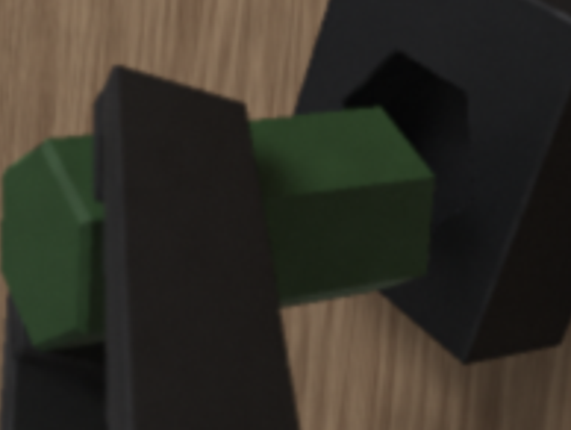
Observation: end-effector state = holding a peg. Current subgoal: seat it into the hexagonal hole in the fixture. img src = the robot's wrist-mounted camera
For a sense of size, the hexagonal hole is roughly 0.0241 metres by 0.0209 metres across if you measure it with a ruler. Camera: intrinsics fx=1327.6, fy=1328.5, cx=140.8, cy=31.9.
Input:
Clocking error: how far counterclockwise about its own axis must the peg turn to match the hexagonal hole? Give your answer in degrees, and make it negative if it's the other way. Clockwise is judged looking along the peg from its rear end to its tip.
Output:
15.0
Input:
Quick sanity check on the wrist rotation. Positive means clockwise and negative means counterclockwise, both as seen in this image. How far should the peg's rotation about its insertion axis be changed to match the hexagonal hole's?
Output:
-15.0°
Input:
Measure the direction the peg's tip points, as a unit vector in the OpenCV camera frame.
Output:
[0.87, -0.04, 0.50]
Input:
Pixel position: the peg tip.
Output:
[378, 201]
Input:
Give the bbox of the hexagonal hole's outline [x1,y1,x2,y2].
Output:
[342, 55, 471, 240]
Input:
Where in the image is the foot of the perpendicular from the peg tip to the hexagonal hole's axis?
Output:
[357, 150]
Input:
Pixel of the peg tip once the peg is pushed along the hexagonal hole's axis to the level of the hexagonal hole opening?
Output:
[424, 196]
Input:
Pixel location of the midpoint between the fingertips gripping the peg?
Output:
[121, 195]
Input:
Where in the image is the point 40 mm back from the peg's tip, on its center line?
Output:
[76, 242]
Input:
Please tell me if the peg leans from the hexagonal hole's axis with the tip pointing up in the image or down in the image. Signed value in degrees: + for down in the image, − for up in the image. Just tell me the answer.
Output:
-1.9
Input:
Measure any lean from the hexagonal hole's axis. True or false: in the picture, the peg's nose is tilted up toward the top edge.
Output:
True
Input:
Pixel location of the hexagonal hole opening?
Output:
[403, 147]
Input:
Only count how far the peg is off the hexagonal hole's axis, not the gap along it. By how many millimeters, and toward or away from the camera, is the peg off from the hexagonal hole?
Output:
2.7 mm toward the camera.
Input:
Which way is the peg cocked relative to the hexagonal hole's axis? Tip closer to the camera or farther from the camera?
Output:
Closer
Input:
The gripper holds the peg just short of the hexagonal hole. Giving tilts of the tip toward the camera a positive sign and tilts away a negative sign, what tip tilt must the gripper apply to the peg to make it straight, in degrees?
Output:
-5.2°
